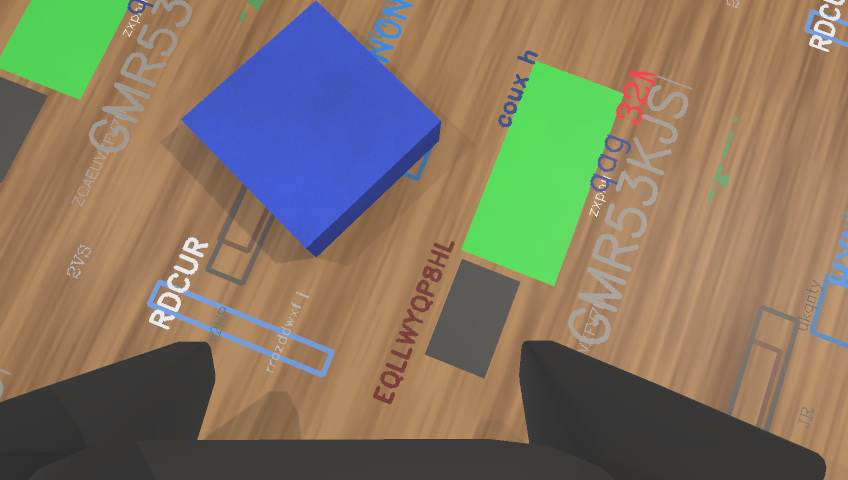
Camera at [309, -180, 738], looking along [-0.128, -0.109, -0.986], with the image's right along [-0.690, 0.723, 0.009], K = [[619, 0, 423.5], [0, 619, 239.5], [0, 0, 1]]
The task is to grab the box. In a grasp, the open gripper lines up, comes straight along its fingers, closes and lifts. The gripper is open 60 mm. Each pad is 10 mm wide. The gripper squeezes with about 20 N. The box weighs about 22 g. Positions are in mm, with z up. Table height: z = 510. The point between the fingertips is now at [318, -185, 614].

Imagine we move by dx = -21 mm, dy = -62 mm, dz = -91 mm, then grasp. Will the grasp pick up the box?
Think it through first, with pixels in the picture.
Open fingertips: [219, 187] and [388, 187]
Their height above the table: 14 mm
Way in: clear.
The fingers overlap it by 13 mm from their tips.
They meet a corner or a slope.
That's too steep for friction to hold.
Answer: No.

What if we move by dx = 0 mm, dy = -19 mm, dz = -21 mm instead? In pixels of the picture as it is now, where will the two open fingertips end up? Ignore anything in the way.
[187, 302] and [446, 302]

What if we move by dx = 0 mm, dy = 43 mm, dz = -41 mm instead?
[384, 478] and [620, 477]

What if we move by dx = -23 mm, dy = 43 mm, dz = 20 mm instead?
[460, 447] and [832, 446]

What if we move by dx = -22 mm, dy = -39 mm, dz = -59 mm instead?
[241, 211] and [441, 211]

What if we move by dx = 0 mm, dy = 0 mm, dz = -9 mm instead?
[227, 360] and [513, 359]

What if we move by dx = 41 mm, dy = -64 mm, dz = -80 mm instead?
[66, 310] and [251, 310]
